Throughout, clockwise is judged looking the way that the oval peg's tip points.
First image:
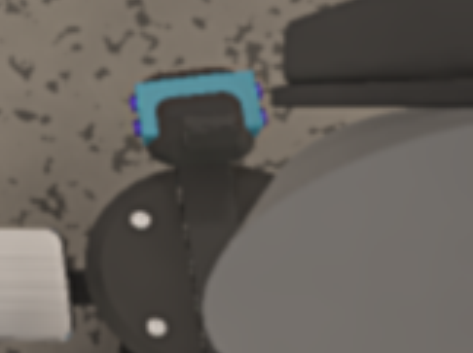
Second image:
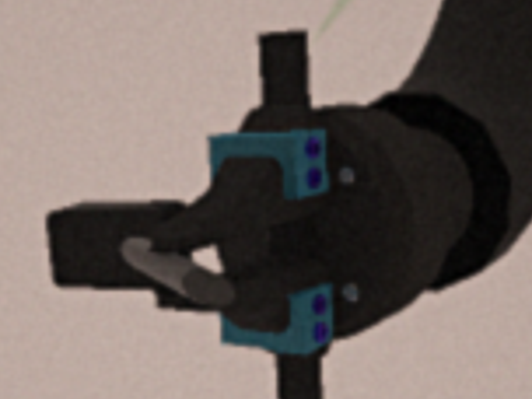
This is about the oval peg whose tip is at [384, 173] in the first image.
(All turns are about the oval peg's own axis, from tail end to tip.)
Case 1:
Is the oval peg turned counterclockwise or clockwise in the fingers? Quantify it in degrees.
Counterclockwise, 30°

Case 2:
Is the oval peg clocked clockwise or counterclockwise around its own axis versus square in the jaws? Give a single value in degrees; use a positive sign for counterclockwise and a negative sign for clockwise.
30
